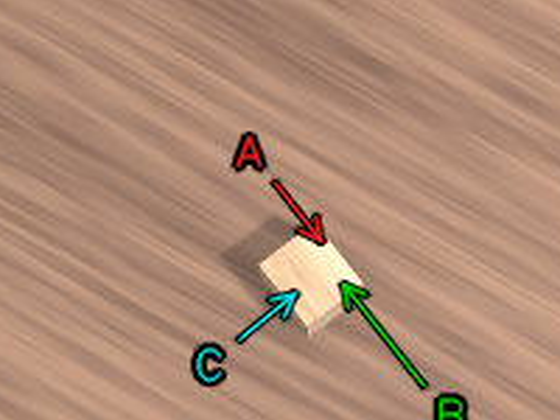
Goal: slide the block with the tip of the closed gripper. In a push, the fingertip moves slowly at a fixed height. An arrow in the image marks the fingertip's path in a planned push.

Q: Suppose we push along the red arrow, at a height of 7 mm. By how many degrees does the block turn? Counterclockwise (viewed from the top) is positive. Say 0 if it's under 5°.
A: -23
